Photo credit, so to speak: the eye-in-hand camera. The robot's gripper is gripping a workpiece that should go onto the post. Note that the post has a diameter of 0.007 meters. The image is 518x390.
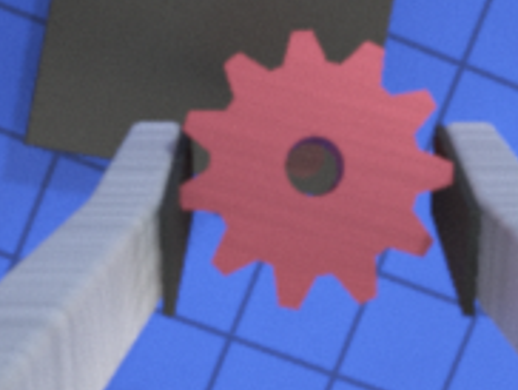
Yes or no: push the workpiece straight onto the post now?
No. Tilt the workpiece's back end 4° right and 16° toward the bottom of the picture, pivoting on its leading end. Then guide it straight on.
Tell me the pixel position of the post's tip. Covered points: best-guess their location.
(303, 156)
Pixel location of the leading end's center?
(310, 169)
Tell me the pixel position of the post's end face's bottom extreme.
(303, 177)
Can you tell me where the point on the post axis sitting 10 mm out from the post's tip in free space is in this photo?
(309, 172)
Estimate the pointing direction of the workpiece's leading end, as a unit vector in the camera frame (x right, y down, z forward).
[0.00, 0.22, 0.98]
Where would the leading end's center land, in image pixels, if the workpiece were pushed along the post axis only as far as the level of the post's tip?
(305, 158)
